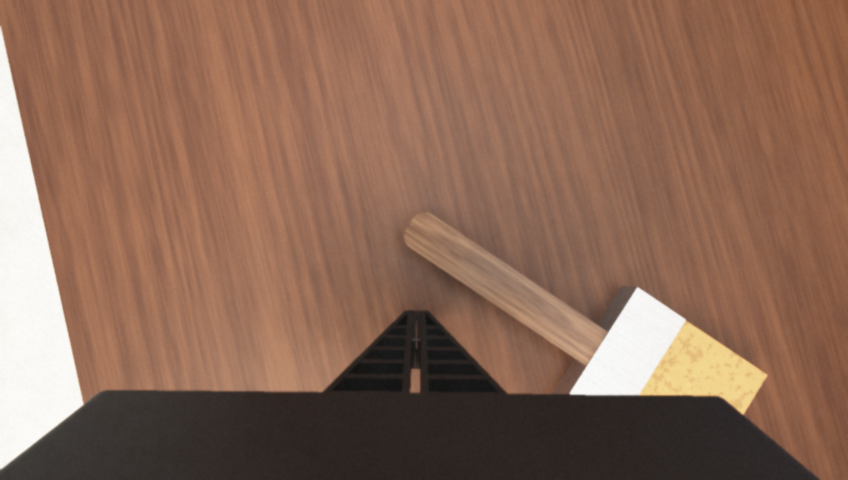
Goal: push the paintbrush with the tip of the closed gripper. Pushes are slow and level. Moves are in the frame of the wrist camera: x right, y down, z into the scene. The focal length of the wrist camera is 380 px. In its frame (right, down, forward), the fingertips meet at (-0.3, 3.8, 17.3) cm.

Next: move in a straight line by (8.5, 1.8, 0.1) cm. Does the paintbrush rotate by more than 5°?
No.
